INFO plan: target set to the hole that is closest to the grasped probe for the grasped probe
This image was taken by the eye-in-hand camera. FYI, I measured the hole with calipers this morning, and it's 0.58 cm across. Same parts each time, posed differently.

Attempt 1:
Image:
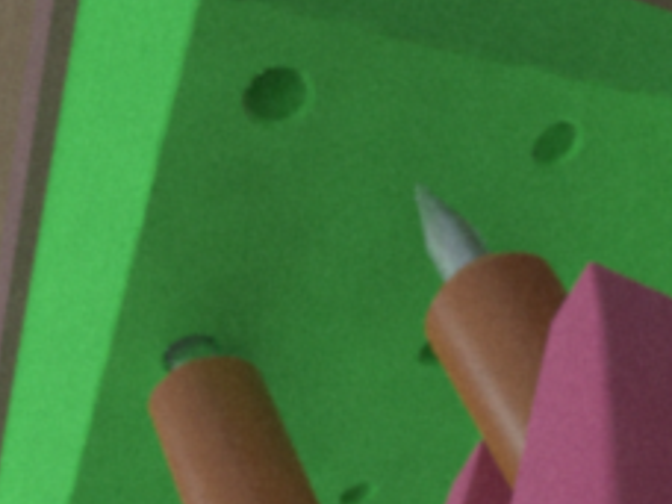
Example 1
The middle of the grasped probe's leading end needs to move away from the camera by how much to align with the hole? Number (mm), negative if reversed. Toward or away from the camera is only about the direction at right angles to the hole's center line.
-7.7

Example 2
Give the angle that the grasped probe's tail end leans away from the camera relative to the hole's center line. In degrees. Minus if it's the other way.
+3

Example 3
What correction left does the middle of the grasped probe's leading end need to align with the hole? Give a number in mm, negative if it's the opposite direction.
+7.2

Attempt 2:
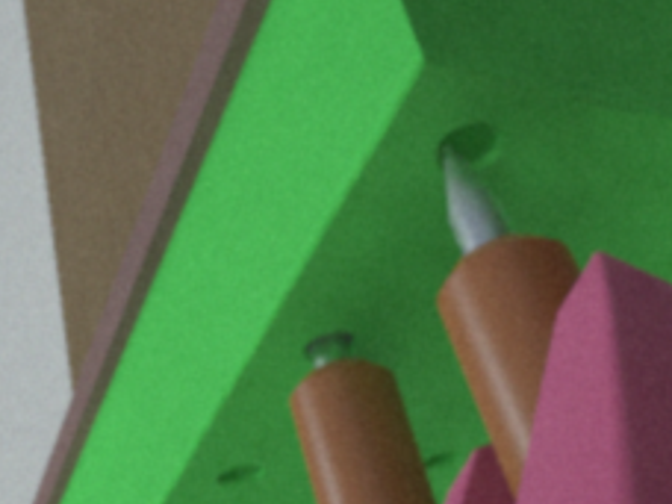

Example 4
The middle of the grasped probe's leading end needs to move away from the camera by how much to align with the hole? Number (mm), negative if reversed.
+1.6

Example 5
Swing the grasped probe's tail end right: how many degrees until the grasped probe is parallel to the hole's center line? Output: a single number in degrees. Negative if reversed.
-2

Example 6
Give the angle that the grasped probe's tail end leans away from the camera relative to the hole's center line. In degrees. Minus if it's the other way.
+1

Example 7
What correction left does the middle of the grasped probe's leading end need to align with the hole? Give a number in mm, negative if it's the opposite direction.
-1.9

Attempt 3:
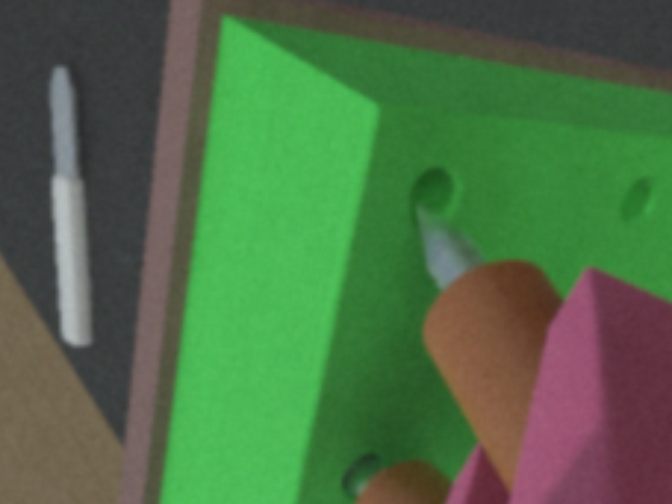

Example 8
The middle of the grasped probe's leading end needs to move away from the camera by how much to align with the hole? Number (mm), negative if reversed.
+2.7

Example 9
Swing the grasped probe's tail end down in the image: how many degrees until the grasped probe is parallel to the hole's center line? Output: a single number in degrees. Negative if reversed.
-18

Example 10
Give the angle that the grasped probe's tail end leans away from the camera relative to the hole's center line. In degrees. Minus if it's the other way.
-3

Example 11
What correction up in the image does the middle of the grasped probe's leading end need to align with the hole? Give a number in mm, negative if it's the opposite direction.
+1.5

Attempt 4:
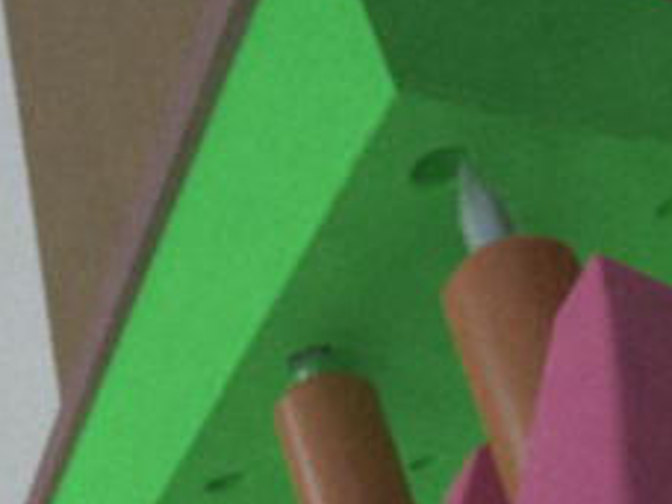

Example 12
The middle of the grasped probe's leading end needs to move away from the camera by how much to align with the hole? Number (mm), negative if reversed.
+2.4

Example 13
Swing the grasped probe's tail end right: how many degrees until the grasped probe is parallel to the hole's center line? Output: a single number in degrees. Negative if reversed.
+1

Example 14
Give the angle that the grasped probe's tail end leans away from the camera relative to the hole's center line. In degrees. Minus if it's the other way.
-4

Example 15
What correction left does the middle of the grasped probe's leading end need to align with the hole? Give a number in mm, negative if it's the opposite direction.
+2.4

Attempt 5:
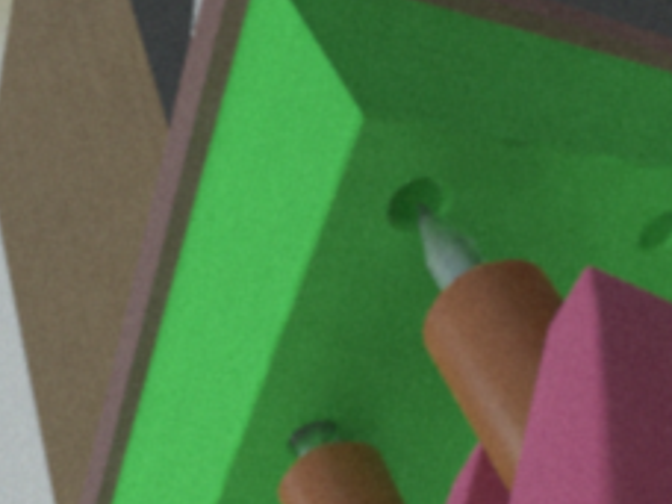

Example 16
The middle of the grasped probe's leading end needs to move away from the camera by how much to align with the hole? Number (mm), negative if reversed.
0.0

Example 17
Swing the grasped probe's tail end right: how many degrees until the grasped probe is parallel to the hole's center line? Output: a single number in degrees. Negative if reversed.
0

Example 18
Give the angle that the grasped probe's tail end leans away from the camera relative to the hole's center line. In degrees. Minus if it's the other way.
0

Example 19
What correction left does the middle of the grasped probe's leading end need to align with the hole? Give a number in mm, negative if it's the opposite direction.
0.0

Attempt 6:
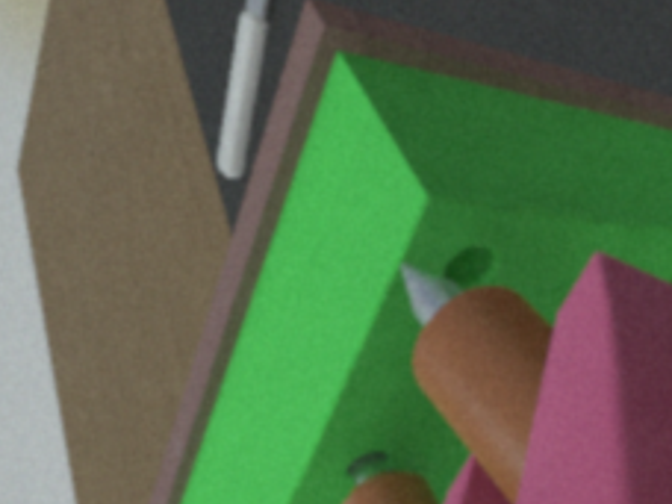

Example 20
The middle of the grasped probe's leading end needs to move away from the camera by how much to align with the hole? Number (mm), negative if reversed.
+8.3

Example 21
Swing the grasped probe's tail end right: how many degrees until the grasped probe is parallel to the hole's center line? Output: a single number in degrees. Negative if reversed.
-8

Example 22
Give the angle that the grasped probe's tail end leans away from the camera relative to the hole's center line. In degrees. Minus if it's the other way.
-9

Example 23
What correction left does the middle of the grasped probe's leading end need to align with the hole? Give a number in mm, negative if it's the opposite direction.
-6.1

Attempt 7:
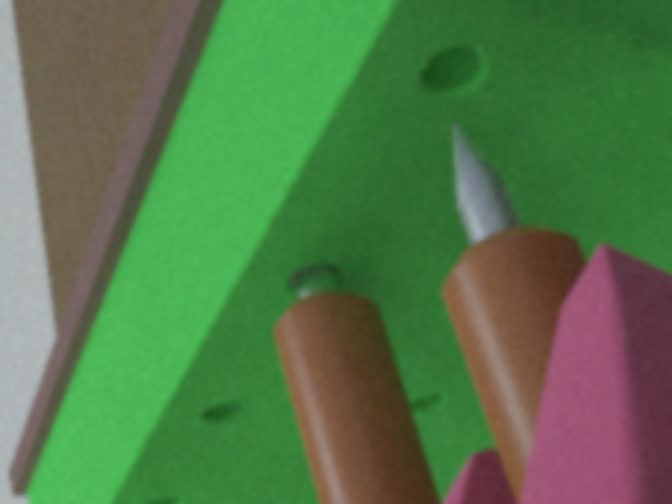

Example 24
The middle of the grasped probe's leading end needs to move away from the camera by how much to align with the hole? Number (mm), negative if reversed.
+1.4

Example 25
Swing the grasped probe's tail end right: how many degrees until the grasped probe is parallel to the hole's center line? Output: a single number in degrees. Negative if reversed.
0

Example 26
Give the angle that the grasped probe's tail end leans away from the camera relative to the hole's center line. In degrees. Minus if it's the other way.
+3

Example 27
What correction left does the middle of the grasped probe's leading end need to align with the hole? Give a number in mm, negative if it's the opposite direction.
-1.6
